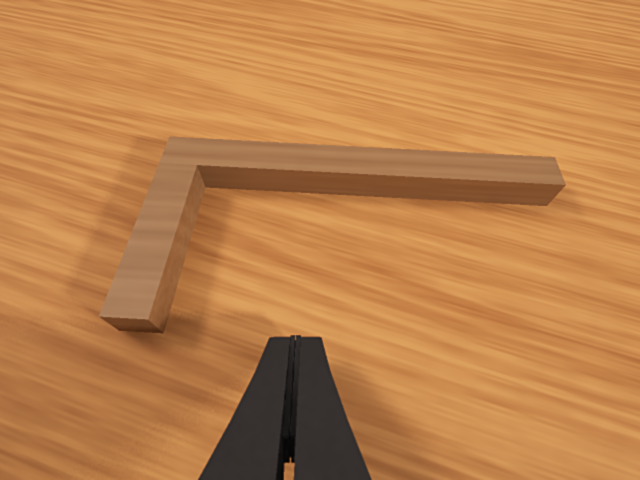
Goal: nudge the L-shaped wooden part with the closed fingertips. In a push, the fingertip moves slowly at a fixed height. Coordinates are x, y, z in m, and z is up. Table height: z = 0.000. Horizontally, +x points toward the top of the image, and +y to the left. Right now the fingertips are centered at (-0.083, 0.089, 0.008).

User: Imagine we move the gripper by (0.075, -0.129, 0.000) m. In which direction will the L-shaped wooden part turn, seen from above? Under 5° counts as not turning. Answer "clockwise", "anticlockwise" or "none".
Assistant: none

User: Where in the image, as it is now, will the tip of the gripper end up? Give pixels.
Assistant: (601, 172)

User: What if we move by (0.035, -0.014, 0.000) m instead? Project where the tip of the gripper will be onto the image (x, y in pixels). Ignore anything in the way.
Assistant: (336, 250)

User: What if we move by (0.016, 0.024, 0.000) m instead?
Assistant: (227, 297)
